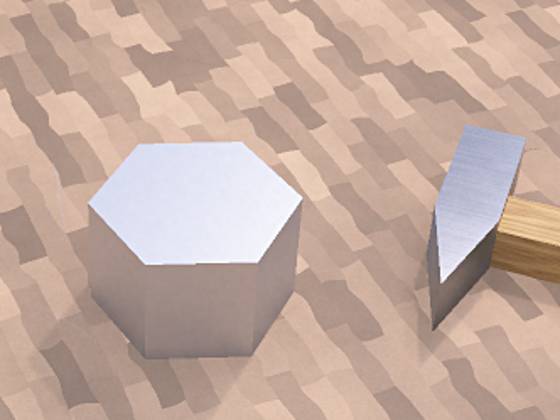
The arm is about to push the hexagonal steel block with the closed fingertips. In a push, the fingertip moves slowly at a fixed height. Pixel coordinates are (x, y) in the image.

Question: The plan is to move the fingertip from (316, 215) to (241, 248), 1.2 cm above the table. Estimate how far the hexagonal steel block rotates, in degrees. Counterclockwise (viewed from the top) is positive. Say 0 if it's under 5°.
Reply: 0
